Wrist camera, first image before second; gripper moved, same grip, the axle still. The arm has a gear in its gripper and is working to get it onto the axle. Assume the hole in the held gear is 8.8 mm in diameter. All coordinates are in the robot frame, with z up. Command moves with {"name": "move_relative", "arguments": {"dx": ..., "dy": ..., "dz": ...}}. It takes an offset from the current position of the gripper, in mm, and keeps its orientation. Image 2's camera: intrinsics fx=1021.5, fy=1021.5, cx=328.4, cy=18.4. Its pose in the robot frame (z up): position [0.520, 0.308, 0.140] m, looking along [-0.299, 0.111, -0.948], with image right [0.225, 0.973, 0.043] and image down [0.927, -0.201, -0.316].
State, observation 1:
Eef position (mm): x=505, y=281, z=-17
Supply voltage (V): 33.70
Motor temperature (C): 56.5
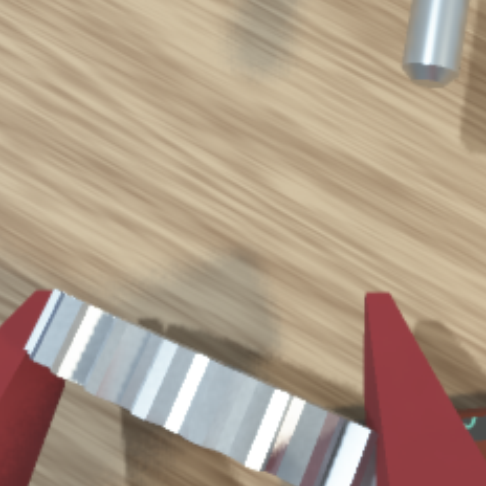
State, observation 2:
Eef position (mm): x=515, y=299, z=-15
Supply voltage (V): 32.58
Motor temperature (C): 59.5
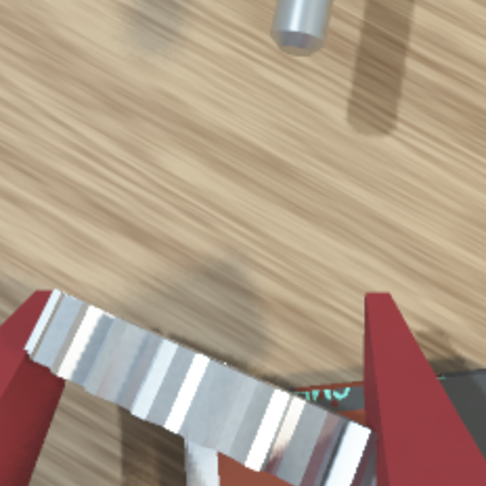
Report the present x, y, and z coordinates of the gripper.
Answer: x=515, y=299, z=-15
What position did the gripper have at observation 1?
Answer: x=505, y=281, z=-17
